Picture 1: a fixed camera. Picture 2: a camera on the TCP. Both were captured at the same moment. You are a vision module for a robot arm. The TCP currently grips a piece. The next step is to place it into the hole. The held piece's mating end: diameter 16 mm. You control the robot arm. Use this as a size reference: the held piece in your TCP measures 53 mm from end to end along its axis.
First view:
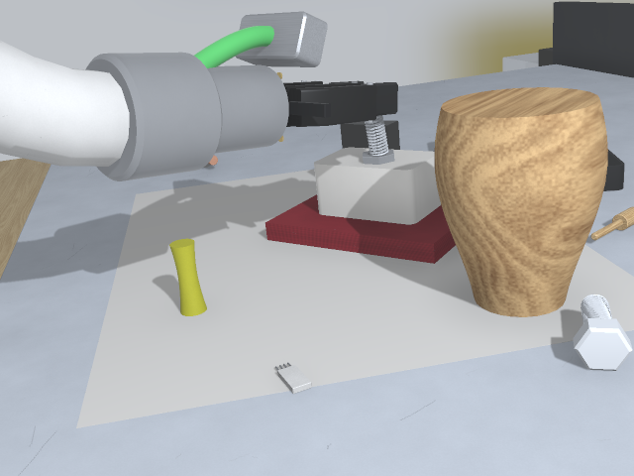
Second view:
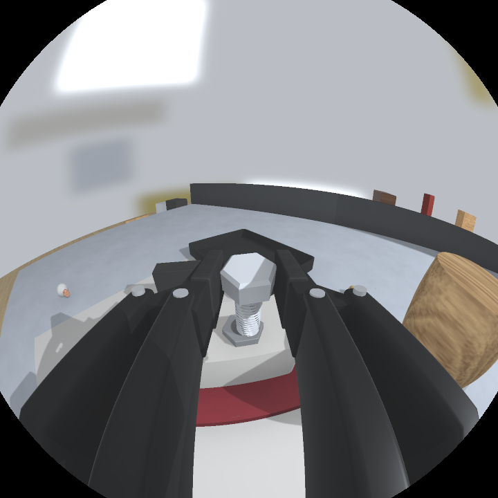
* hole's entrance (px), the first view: [378, 152]
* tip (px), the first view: [379, 152]
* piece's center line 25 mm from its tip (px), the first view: [374, 123]
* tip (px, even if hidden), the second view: [248, 327]
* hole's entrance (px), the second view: [243, 326]
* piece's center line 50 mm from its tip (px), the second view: [249, 271]
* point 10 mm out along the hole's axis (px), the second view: [242, 316]
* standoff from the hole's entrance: 1.1 mm
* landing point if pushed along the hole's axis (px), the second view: [248, 328]
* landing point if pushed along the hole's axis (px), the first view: [379, 154]
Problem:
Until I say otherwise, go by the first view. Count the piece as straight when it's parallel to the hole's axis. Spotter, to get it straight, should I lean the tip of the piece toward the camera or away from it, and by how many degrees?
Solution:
Toward the camera, 6°
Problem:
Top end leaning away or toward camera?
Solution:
toward
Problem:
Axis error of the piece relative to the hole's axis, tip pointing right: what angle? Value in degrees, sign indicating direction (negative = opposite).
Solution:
5
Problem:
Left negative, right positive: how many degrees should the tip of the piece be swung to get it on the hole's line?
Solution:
-5°
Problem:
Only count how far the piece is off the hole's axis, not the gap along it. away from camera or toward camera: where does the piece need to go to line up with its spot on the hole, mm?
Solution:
away from camera, 4.0 mm
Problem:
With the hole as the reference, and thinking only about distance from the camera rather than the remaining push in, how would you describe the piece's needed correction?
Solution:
Further from the camera
